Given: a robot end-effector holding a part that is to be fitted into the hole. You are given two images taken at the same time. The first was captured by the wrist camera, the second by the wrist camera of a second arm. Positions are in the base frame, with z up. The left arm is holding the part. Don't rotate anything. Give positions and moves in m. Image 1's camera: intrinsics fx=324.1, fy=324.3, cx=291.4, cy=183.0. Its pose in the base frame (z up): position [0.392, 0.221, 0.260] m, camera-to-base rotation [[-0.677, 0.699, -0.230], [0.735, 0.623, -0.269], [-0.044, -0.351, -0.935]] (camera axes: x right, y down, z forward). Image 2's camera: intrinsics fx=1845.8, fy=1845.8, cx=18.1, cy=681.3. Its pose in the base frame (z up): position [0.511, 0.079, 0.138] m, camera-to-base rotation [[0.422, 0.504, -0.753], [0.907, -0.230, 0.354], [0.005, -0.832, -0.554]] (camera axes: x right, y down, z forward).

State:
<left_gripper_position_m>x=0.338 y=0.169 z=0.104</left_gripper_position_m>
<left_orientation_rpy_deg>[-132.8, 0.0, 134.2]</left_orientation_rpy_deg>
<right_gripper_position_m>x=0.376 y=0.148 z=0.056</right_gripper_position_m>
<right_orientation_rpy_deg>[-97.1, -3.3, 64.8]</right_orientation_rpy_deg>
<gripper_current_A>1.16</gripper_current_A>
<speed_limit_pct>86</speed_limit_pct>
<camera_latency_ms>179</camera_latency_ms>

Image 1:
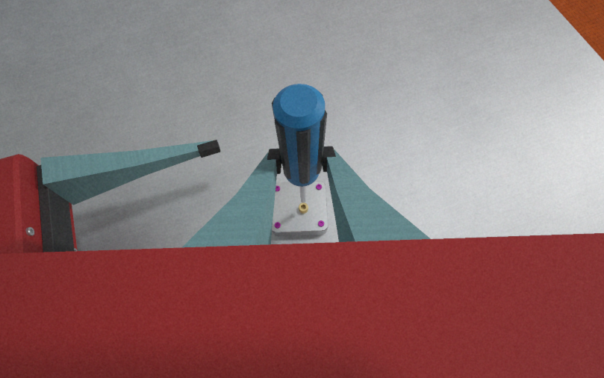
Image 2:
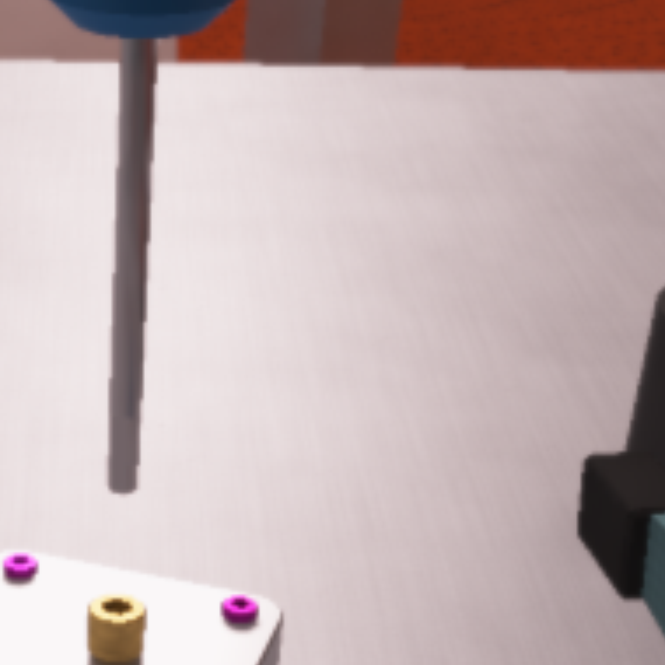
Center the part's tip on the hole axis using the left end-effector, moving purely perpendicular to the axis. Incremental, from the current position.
x=0.000 y=0.000 z=0.000
